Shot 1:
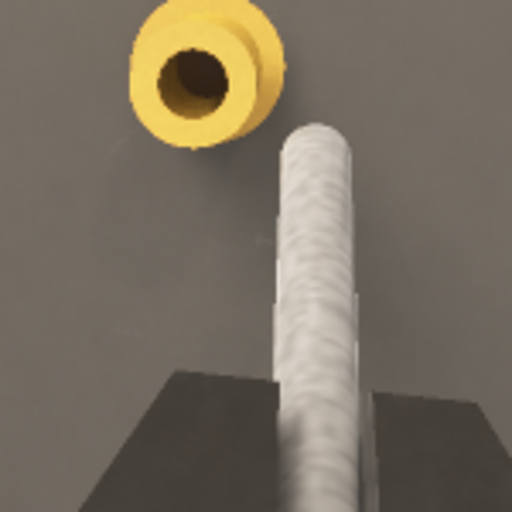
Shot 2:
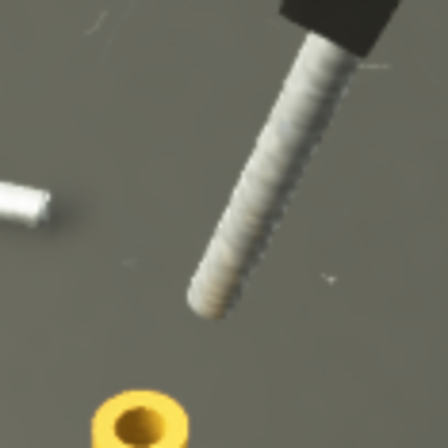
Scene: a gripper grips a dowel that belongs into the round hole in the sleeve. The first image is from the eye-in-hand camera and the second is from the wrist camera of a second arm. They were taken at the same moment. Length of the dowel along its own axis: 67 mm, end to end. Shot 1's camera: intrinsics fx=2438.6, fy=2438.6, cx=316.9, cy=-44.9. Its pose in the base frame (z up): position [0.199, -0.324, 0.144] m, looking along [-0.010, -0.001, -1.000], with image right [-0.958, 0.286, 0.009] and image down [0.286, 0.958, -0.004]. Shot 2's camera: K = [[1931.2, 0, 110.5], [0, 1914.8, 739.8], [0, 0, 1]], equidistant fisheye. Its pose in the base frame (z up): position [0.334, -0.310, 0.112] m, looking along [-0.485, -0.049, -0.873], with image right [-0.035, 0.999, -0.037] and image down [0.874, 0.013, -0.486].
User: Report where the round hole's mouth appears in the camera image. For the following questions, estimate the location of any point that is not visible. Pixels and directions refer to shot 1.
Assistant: [193, 84]

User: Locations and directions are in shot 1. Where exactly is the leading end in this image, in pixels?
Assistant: [316, 153]

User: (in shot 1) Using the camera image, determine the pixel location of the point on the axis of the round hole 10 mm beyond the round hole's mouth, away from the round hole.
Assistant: [187, 90]

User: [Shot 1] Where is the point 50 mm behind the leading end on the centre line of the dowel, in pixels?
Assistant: [315, 490]

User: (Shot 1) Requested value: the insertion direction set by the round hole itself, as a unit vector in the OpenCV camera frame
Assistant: [-0.01, 0.00, 1.00]

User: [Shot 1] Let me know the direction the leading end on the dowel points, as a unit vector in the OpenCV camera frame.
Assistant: [0.00, -0.28, 0.96]

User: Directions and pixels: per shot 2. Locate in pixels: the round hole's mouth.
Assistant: [140, 427]

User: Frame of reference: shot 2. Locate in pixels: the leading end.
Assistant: [209, 303]

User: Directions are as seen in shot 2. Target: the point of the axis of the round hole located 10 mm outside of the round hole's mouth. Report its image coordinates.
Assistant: [137, 365]

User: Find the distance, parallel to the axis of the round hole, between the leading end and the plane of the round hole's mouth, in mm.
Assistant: 10.8 mm

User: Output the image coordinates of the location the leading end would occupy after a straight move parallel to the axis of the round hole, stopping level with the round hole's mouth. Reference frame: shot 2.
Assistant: [209, 371]

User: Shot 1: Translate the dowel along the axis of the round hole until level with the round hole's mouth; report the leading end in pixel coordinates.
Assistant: [314, 142]

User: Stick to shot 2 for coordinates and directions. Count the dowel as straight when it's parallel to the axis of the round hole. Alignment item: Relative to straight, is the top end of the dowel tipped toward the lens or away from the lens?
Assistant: The top end is tipped 6° toward the lens.

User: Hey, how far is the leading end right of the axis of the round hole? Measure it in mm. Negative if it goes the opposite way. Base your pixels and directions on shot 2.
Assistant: 7.3

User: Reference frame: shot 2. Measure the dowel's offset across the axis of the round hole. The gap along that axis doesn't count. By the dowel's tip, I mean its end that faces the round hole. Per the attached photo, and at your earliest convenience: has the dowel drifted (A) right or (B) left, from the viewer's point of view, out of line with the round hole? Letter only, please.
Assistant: A

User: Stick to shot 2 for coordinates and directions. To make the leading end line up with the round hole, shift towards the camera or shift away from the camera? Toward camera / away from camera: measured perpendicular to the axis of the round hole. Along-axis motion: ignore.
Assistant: towards

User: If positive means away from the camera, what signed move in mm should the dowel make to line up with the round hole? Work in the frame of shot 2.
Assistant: -7.5 mm

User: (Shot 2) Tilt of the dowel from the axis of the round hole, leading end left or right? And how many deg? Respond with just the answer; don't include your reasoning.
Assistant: left, 16°

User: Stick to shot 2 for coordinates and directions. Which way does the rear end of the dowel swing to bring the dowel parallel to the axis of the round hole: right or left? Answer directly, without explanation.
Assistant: left

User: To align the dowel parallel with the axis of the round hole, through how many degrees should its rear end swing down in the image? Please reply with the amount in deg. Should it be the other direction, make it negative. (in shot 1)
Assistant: -17

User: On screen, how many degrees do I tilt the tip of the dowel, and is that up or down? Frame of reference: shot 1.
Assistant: 17°, down

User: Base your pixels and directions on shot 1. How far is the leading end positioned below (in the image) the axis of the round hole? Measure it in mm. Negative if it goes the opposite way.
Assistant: 4.6

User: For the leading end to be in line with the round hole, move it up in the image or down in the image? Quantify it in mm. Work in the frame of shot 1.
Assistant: up, 4.6 mm
